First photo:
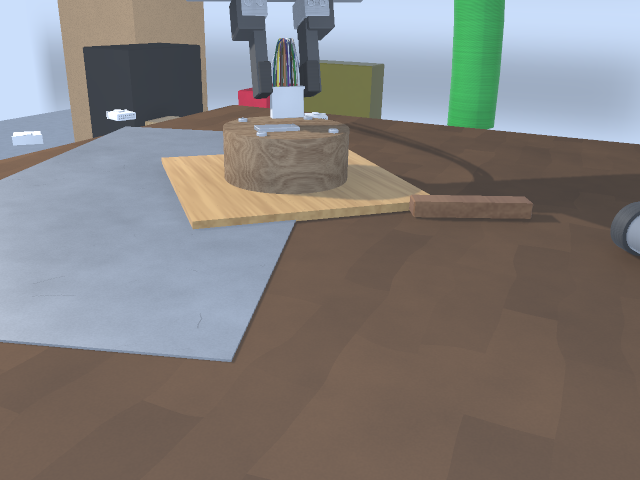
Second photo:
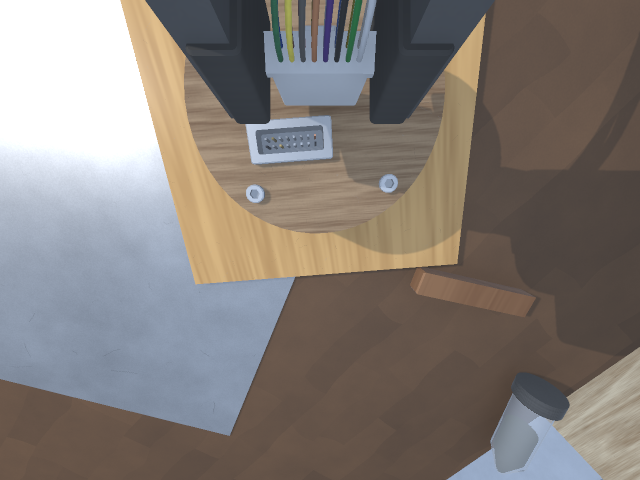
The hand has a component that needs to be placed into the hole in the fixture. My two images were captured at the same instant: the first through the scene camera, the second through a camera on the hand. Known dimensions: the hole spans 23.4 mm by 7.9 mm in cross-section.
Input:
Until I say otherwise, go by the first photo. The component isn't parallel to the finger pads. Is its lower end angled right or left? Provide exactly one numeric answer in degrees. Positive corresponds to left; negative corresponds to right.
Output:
0
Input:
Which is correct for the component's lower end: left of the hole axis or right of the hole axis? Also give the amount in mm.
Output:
7.2 mm right
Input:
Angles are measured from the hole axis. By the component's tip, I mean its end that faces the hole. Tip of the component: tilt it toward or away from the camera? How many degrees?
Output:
Away, 2°
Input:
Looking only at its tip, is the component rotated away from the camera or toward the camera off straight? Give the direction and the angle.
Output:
Toward the camera, 2°
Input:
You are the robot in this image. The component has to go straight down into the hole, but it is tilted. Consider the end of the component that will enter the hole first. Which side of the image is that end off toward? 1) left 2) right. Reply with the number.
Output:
2
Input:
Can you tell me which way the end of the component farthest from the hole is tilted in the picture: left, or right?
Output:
Left
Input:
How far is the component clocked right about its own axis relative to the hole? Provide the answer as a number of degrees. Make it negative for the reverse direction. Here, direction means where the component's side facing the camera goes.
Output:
-4
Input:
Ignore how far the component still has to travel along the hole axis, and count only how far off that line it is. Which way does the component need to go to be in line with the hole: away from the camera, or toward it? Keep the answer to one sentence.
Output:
It needs to go toward the camera.
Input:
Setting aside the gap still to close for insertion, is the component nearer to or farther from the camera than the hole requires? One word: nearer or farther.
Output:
farther
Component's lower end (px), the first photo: (287,117)
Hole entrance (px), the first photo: (276,126)
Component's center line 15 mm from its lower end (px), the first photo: (286,95)
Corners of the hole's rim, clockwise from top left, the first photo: (258,125), (291,124), (294,126), (261,127)
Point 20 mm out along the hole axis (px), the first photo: (276,96)
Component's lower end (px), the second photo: (320,92)
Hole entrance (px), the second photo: (290,140)
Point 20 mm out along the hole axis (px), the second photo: (281,128)
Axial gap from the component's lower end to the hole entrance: 3.5 mm
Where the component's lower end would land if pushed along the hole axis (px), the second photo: (319,96)
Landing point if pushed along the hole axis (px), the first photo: (287,122)
